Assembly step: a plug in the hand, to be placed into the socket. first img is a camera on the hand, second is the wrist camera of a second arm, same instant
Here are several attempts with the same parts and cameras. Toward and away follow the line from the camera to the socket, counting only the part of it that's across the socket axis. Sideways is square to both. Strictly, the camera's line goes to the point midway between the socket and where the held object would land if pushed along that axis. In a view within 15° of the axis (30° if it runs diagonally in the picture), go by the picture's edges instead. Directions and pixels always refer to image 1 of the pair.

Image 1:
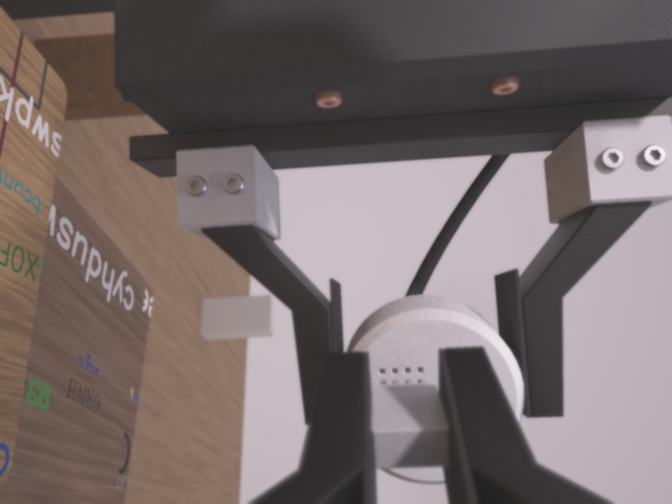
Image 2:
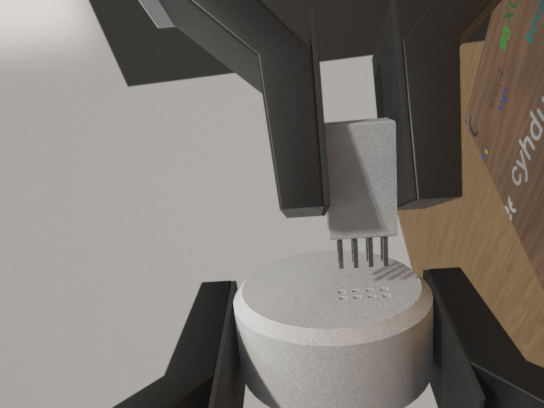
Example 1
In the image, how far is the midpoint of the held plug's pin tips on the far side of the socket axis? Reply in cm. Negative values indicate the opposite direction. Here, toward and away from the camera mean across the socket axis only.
0.00
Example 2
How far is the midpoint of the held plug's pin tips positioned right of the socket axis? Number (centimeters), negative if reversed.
0.00
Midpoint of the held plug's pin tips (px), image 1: (402, 387)
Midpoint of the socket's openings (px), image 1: (401, 377)
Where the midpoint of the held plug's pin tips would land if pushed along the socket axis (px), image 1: (401, 377)

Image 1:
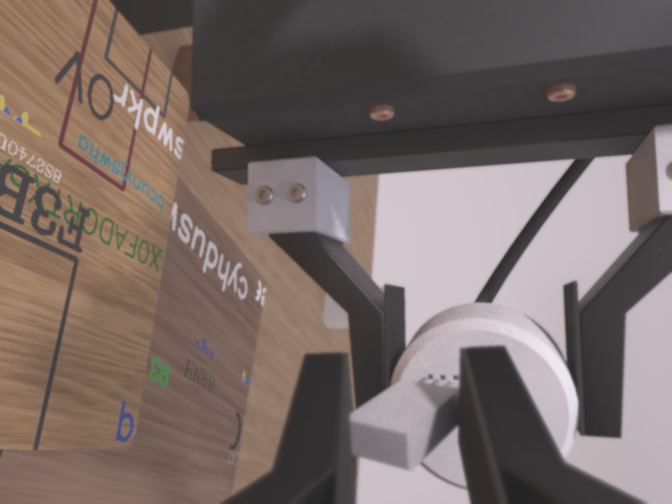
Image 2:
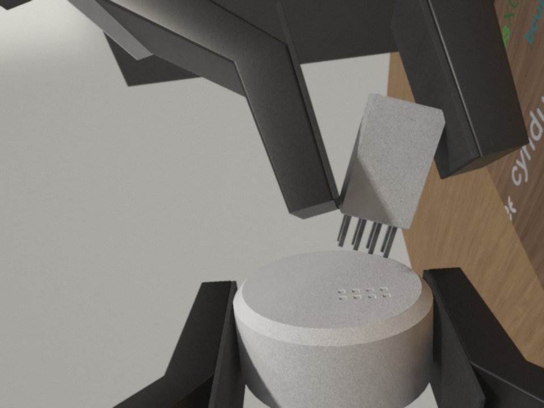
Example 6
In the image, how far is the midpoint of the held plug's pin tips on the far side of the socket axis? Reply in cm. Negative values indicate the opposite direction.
-0.27
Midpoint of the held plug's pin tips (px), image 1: (445, 388)
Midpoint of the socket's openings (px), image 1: (448, 384)
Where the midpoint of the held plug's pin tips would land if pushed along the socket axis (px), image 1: (450, 371)

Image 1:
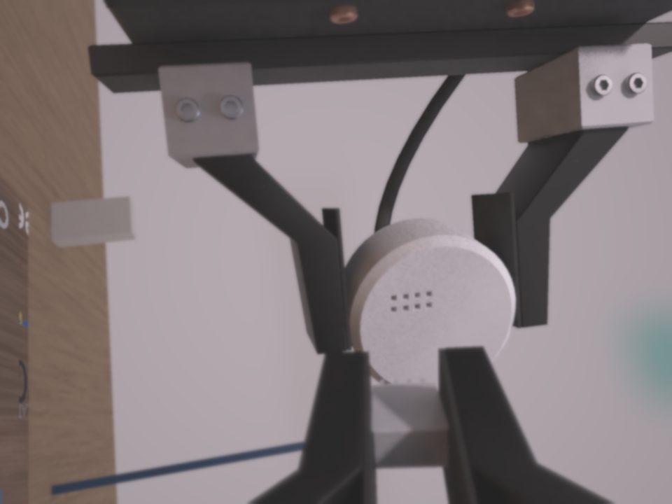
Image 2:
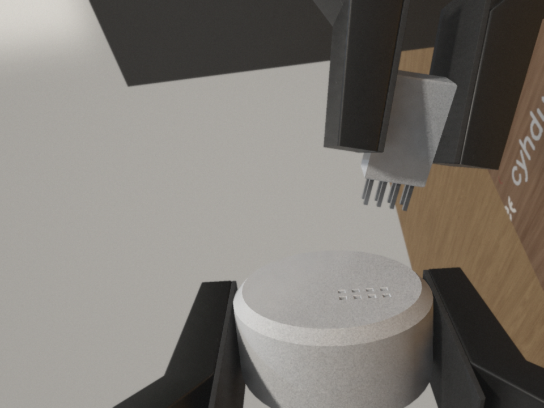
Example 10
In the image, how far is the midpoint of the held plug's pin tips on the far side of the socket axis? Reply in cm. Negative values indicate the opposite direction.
0.71
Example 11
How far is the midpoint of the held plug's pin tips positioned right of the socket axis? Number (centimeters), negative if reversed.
-1.08
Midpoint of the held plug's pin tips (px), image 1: (402, 387)
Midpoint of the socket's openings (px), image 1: (411, 302)
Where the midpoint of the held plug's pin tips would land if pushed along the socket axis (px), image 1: (384, 354)

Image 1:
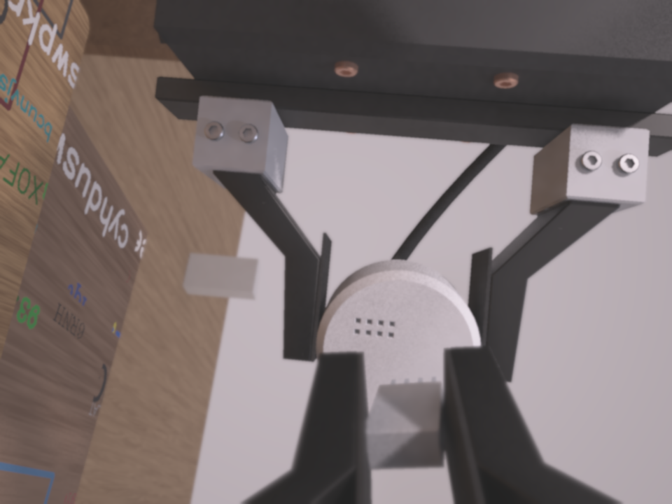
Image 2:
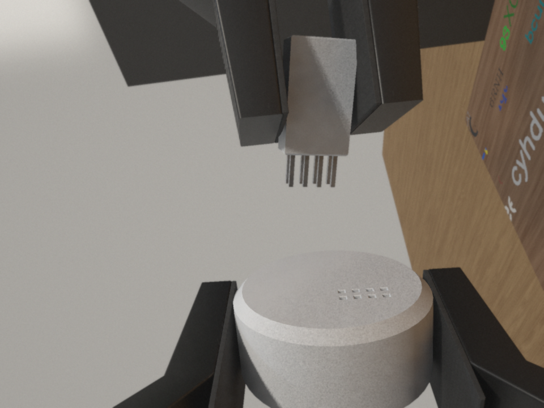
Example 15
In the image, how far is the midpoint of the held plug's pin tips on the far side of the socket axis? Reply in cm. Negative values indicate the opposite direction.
0.61
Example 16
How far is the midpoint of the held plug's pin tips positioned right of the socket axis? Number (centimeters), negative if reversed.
0.72
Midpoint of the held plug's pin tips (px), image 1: (414, 386)
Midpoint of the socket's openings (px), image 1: (374, 328)
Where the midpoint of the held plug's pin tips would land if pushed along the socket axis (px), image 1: (408, 352)

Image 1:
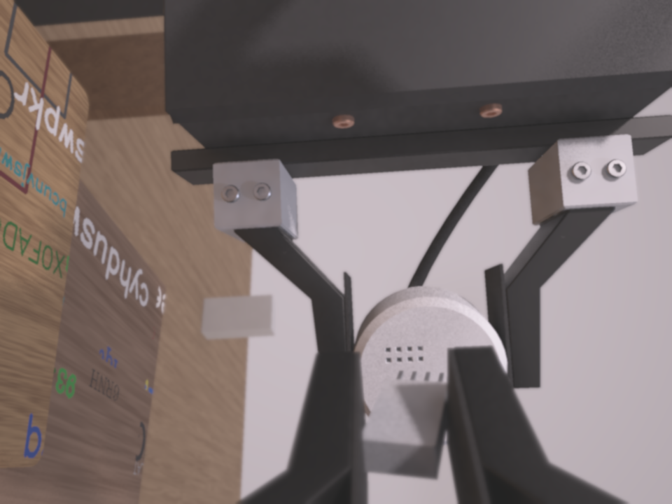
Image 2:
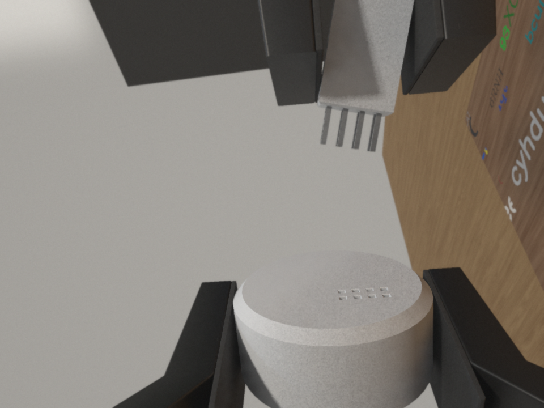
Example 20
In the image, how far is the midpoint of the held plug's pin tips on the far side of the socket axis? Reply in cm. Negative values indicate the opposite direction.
-0.31
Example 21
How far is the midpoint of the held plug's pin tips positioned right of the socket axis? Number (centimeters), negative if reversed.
0.26
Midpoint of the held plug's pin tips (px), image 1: (422, 379)
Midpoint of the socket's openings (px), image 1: (404, 354)
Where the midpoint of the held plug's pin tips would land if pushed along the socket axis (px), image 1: (412, 340)
